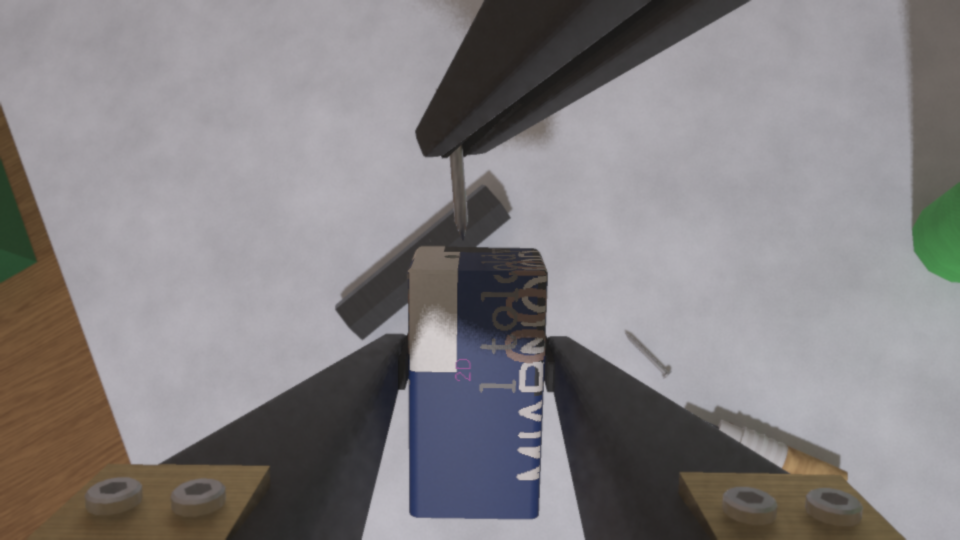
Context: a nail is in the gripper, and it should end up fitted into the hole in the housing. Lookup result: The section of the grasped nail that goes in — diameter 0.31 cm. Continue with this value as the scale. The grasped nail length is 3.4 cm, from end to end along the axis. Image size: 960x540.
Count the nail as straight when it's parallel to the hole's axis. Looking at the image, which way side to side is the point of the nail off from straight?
Right
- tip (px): [462, 240]
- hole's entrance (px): [452, 256]
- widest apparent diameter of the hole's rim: 16 px
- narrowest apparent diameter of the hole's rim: 3 px
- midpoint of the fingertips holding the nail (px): [447, 145]
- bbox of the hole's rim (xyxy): [444, 254, 460, 258]
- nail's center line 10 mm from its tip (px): [459, 197]
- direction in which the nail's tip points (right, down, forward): [0.07, 0.95, 0.30]
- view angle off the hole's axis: 77.9 deg
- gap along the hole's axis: 4.0 mm
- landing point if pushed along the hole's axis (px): [462, 257]
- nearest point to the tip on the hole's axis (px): [452, 239]
